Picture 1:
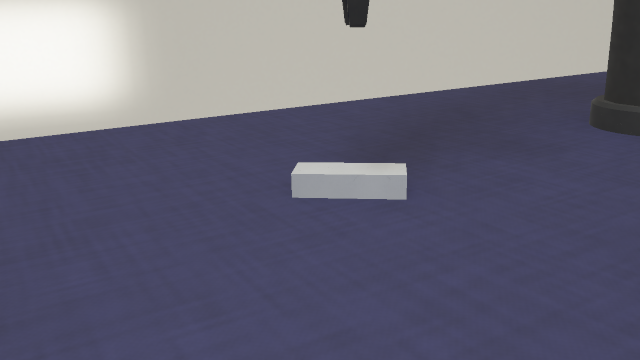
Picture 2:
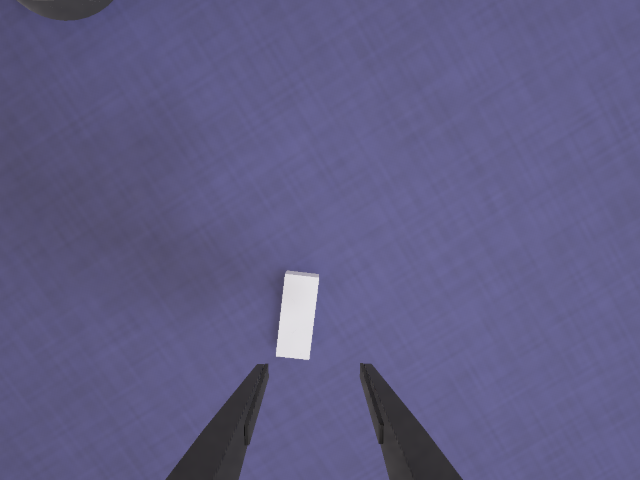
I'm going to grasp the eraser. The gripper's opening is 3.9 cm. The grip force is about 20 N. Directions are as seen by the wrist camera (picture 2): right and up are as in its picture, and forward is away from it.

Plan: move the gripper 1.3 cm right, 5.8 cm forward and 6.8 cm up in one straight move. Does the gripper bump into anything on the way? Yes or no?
No

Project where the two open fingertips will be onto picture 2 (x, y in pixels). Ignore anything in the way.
(305, 221) and (366, 221)
